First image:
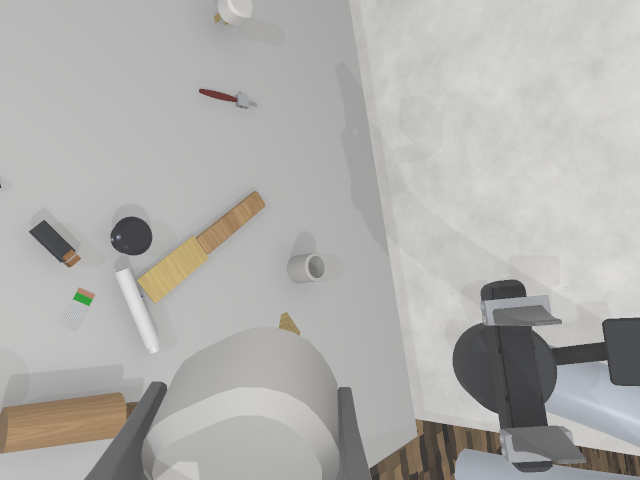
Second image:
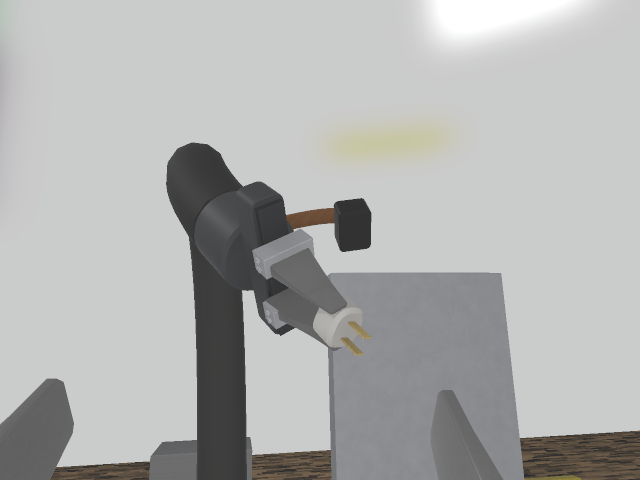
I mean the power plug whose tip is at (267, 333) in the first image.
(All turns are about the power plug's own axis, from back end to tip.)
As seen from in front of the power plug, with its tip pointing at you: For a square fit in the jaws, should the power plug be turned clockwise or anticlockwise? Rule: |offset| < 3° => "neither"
anticlockwise
